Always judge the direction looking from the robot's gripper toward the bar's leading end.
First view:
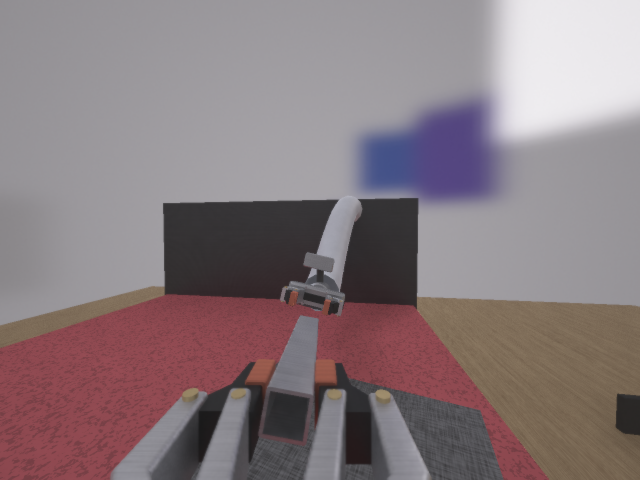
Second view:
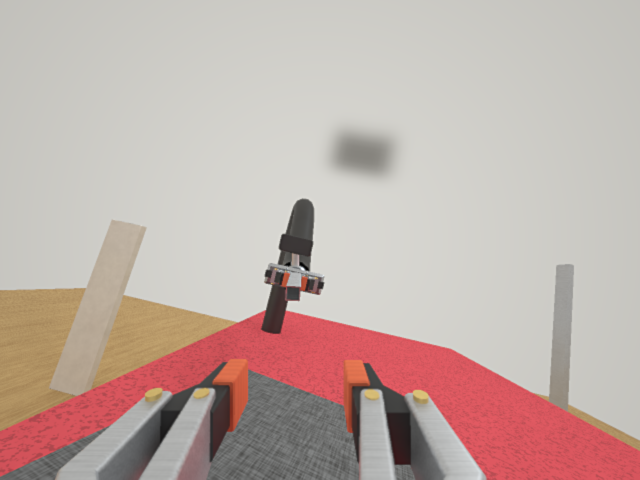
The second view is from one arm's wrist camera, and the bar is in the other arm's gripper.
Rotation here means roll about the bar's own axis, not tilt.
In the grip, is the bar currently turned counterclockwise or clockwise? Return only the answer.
Clockwise

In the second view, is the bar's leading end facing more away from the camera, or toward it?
Toward

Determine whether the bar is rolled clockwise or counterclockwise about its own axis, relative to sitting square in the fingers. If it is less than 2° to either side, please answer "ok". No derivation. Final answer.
Clockwise
